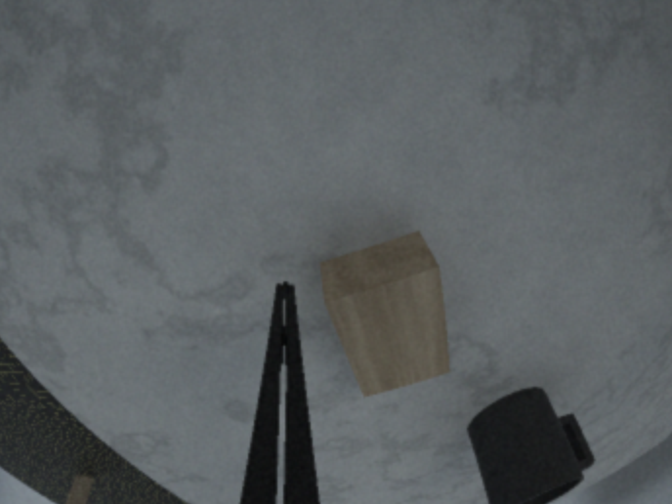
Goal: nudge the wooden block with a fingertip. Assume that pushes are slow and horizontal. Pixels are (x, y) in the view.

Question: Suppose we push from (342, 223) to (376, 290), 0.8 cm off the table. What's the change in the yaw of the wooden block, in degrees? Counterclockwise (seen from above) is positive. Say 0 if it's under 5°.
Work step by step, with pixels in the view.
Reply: In the view, it goes mostly down.
The center of mass is at (391, 322). Projected to the push's height, it's at (389, 315).
The push's line passes through the center of mass.
Pushing down, through the center of mass, slides it with almost no turn.
Answer: 0
